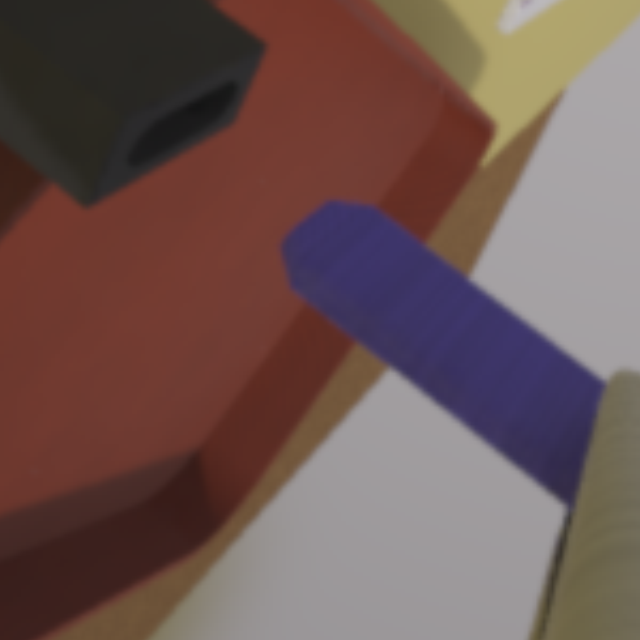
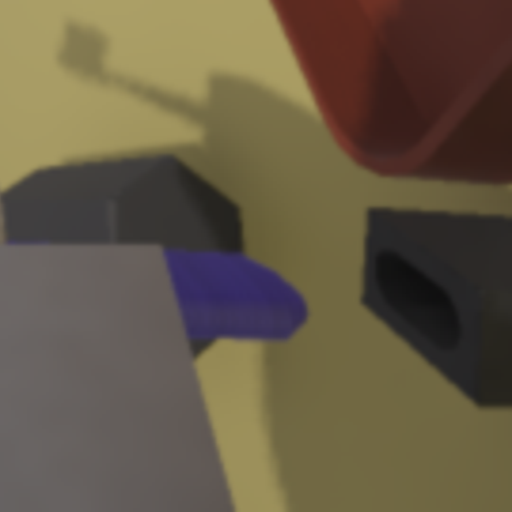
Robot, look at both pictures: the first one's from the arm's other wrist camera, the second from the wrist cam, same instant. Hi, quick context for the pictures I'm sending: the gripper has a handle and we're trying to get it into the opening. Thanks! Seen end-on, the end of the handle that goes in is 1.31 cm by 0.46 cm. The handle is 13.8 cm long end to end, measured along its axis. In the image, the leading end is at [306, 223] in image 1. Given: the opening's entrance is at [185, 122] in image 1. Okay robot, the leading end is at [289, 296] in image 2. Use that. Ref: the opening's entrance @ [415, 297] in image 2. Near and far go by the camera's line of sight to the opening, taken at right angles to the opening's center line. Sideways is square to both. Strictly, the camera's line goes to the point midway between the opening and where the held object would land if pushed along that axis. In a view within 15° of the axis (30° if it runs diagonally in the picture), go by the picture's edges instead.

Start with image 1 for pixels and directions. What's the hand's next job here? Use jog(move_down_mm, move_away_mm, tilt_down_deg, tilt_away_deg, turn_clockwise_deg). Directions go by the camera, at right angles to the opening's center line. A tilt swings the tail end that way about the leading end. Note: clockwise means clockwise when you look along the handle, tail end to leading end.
jog(-0.5, 0.7, 0, 0, 0)
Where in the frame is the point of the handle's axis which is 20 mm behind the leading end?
[448, 334]
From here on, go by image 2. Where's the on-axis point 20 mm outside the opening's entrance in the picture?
[279, 291]
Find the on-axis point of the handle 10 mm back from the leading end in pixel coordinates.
[217, 293]
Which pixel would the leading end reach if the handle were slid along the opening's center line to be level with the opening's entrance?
[419, 302]
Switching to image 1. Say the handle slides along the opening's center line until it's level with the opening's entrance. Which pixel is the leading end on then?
[180, 125]
